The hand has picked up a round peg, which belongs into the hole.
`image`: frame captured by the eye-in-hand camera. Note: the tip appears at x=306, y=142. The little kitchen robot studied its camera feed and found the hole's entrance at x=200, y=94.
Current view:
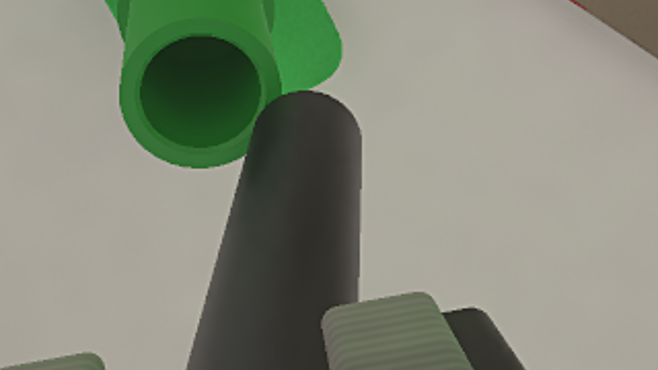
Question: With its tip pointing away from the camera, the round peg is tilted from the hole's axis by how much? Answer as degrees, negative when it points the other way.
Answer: 4

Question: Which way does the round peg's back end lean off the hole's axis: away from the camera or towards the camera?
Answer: Towards

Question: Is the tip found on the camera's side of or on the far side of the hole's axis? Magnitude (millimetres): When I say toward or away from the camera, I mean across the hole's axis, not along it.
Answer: 8.2 mm to the far side

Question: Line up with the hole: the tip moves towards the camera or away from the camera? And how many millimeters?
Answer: 8.2 mm towards

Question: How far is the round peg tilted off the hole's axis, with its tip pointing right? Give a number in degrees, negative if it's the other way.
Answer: 9

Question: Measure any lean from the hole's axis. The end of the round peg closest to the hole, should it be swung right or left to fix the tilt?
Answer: It should be swung left.

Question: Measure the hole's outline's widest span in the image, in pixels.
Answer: 121

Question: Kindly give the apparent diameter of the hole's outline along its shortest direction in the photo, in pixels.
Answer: 112

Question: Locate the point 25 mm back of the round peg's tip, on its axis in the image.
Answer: x=293, y=229

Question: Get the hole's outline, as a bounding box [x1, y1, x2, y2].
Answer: [140, 37, 261, 149]

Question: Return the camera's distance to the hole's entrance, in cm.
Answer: 15.0 cm

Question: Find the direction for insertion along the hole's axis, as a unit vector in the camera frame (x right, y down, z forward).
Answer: [-0.05, -0.27, 0.96]

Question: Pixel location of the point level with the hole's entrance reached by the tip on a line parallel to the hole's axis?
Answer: x=304, y=133

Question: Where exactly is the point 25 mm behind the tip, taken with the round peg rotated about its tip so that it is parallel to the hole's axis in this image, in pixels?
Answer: x=332, y=239

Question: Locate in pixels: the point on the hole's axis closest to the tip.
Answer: x=201, y=103

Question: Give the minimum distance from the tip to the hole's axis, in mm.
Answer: 15.4
